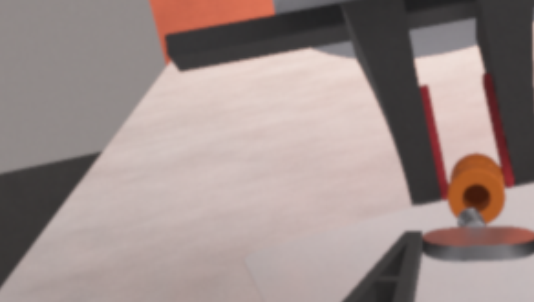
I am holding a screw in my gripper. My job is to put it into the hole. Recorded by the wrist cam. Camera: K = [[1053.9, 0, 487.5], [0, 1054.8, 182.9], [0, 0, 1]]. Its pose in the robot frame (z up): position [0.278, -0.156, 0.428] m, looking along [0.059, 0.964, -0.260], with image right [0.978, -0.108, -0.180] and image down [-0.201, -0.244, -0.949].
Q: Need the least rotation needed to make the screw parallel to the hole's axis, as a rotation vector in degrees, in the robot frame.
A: [-2, 0, -6]
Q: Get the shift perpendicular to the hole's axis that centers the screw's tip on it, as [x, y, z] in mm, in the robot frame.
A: [1.5, -0.1, 0.6]
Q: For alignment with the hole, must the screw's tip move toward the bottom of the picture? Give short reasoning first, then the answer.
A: Tip at (469, 220), hole at (476, 198)
Gap along the axis ≈ 17.5 mm
Pushed straight in, it lands at (470, 202)
Its miss has a component of 4.2 px toward the bottom of the picture
Scale that way ≈ 4.67 px/mm
Offset = 4.2 / 4.67 = 0.9 mm
Final answer: no
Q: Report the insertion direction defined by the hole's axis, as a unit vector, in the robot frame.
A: [0.08, 0.99, -0.08]
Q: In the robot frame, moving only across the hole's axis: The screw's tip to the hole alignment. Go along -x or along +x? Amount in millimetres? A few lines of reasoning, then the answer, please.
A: Move right ≈ 1.4 mm, along [0.98, -0.10, -0.18]
Move toward the bottom of the picture ≈ -0.9 mm, along [-0.19, -0.07, -0.98]
x: 1.4 × 0.98 + -0.9 × -0.19 = 1.5 mm
Final answer: +x, 1.5 mm
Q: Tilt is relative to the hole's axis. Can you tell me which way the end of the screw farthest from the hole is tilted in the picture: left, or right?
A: Right
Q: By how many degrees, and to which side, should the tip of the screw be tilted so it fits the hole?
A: 6° to the right
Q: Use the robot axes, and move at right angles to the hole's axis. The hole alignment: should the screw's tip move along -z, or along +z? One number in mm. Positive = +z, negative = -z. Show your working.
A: Move right ≈ 1.4 mm, along [0.98, -0.10, -0.18]
Move toward the bottom of the picture ≈ -0.9 mm, along [-0.19, -0.07, -0.98]
z: 1.4 × -0.18 + -0.9 × -0.98 = 0.6 mm
Final answer: 0.6
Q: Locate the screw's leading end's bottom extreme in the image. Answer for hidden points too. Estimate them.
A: (469, 232)
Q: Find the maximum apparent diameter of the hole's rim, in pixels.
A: 29 px
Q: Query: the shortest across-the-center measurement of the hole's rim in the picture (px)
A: 28 px
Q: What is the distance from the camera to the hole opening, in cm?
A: 22.2 cm
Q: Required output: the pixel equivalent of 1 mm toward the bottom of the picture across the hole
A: 4.7
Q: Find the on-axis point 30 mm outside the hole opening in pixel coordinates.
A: (476, 230)
